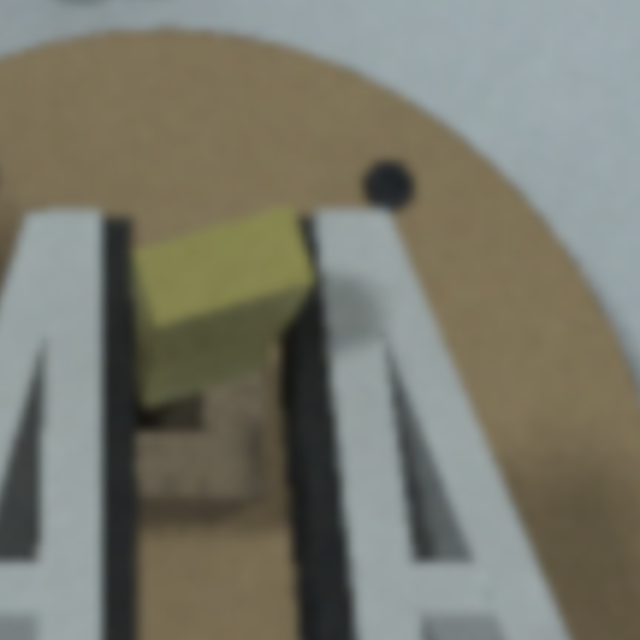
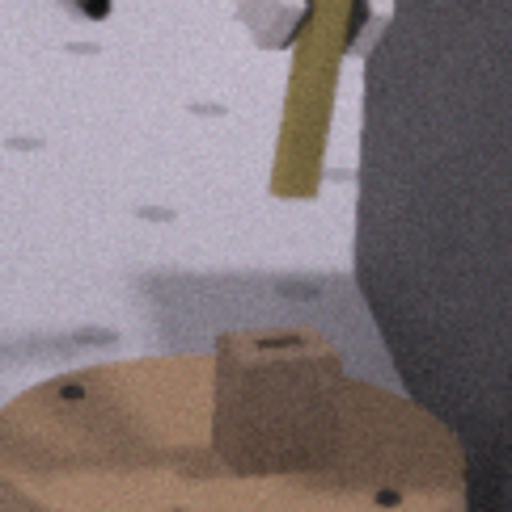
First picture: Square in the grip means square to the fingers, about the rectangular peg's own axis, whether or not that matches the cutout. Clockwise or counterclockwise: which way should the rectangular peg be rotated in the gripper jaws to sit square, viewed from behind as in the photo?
Clockwise

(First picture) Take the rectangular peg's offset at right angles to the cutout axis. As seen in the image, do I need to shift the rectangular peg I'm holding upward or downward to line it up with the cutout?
upward

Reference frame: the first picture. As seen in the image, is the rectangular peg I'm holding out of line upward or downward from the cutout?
downward

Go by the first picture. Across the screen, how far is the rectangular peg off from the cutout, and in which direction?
1.2 mm to the left

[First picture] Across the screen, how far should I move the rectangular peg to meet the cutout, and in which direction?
1.2 mm to the right

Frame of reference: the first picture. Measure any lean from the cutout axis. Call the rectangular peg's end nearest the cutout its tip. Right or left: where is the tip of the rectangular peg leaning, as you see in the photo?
right

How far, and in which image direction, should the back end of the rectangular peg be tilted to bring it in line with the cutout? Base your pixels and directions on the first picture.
9° to the right

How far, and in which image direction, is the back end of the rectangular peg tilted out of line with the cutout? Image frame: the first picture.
9° to the left

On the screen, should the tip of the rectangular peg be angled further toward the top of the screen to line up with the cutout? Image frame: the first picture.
No

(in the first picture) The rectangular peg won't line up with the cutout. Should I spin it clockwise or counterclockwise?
Spin it 16° clockwise.

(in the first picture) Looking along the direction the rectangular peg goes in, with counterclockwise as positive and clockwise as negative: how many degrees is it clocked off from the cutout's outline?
16°

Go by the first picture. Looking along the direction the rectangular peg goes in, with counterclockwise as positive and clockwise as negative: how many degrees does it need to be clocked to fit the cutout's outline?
-16°
